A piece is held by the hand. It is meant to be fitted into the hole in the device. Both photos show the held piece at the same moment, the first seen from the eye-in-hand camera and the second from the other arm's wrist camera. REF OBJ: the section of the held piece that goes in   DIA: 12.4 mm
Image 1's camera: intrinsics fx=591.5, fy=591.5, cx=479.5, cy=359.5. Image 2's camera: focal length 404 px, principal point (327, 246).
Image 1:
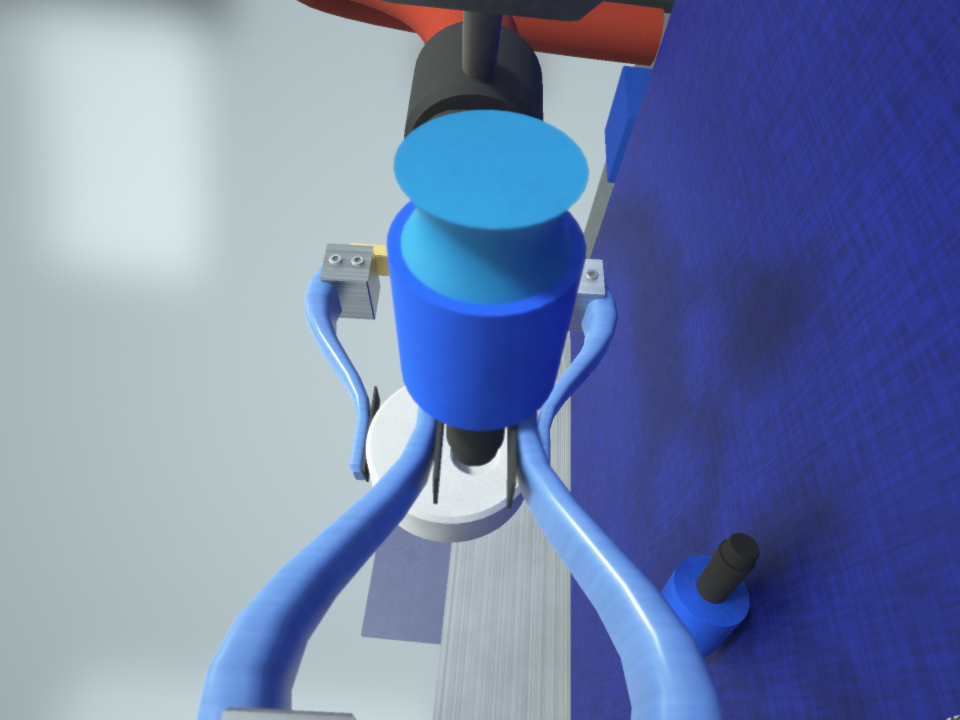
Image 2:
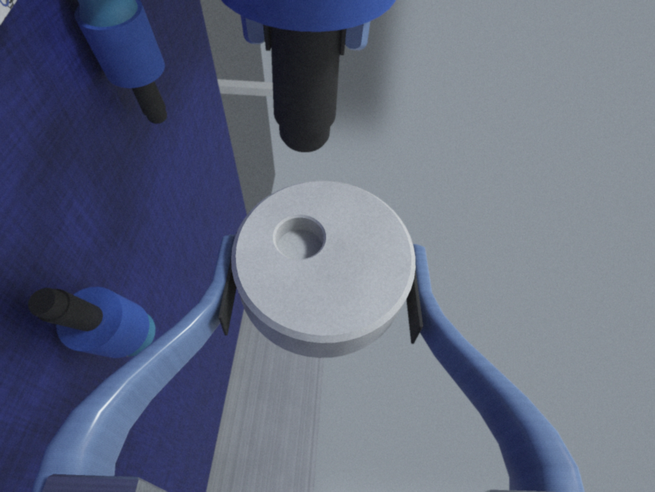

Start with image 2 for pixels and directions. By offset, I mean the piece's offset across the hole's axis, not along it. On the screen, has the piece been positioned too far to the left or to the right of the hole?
It has been positioned too far to the right.

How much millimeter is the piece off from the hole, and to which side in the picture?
2 mm to the right

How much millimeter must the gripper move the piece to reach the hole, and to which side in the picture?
2 mm to the left

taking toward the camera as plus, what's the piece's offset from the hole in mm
-13 mm
